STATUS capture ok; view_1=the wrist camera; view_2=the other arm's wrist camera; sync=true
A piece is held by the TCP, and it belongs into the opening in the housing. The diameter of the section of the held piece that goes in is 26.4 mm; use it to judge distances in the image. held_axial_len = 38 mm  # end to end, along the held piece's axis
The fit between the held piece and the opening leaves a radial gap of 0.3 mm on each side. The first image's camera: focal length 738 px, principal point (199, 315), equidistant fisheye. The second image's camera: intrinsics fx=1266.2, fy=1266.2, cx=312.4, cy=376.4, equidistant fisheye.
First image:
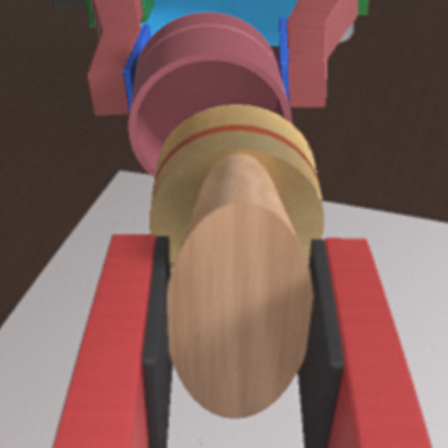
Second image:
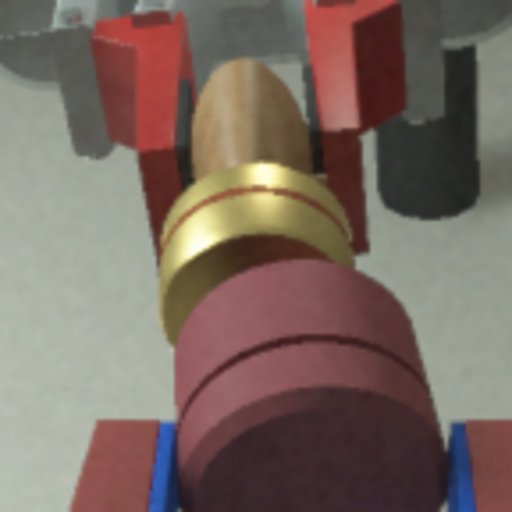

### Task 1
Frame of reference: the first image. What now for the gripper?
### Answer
Tilt the piece's tail end 2.7 degrees right, pivoting on its leading end. Shift the piece 4 mm left and 2 mm to the near side. Then slide it straight in.
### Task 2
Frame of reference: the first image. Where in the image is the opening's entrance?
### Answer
(210, 128)
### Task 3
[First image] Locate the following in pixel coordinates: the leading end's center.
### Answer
(235, 172)
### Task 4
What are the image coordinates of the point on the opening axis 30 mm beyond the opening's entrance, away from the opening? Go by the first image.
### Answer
(217, 223)
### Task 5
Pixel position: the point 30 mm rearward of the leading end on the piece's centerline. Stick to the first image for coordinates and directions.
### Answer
(238, 286)
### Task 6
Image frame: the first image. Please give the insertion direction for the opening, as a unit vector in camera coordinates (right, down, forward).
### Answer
[-0.02, -0.67, 0.74]
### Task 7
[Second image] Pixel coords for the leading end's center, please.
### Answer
(259, 314)
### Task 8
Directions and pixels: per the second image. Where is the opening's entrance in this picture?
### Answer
(296, 361)
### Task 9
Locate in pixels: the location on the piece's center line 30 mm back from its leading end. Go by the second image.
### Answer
(254, 193)
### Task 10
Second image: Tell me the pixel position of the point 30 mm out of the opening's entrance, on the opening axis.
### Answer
(276, 227)
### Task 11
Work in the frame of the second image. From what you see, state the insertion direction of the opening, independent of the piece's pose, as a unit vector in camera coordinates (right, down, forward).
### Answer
[0.10, 0.63, -0.77]
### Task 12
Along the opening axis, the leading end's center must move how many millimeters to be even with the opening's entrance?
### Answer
13 mm
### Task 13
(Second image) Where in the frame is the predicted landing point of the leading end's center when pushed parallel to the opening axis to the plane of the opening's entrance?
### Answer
(266, 376)
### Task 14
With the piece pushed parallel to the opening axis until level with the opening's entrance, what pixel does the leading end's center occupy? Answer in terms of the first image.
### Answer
(231, 136)
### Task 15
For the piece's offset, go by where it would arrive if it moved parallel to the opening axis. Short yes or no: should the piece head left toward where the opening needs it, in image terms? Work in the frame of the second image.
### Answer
No
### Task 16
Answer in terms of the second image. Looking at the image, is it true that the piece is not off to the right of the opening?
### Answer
Yes
